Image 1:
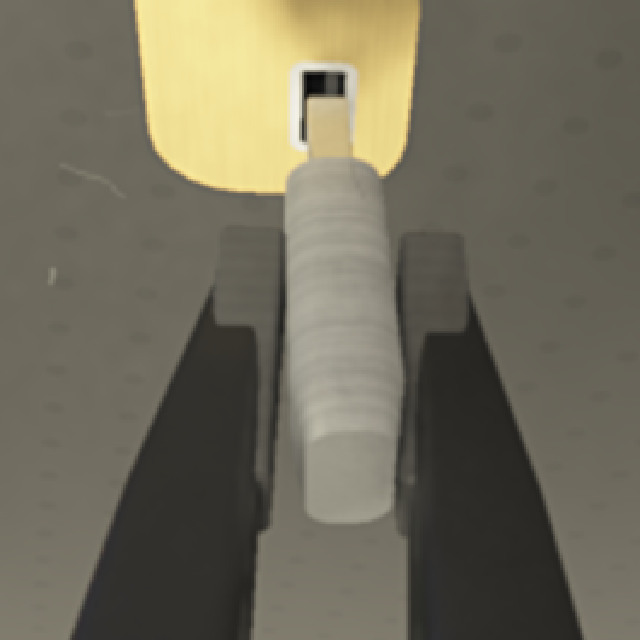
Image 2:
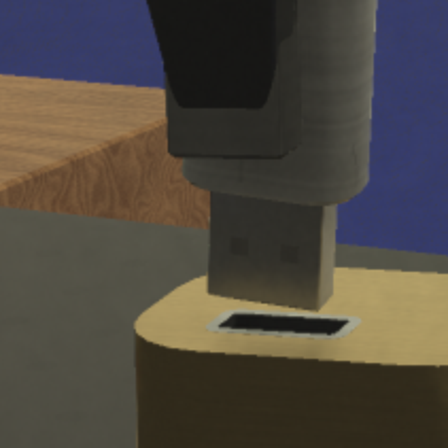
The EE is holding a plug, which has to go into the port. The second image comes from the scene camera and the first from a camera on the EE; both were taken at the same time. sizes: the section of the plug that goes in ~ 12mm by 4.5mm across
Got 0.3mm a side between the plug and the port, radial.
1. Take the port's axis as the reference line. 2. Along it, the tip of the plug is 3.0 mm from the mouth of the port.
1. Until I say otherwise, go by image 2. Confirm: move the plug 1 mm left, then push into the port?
Not yet. That move goes the wrong way. Swing the plug's back end 3° left and 6° to the far side, pivoting on its leading end. Move the plug 1 mm right. Then slide it straight in.
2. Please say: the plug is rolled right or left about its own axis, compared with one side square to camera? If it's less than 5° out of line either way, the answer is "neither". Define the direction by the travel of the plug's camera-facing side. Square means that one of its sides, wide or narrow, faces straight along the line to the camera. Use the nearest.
left
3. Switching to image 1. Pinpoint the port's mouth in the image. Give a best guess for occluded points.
(322, 108)
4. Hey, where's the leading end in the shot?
(327, 135)
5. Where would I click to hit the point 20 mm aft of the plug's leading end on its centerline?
(336, 275)
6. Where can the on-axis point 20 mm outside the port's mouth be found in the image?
(315, 254)
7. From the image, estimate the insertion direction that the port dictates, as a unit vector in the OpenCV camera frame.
[0.02, -0.68, 0.73]
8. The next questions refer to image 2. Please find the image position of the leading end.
(269, 295)
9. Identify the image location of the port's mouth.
(283, 324)
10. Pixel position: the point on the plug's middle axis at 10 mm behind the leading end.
(273, 201)
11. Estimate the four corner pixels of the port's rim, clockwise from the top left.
(215, 328), (234, 312), (351, 320), (334, 335)
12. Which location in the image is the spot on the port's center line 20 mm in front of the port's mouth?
(279, 128)
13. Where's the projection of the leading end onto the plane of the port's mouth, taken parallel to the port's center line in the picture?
(270, 325)
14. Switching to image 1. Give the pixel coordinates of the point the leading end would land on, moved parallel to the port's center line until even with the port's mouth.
(328, 115)
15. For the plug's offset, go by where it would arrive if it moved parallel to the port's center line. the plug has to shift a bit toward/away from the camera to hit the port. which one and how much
toward, 1 mm
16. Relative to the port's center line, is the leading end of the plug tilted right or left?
left
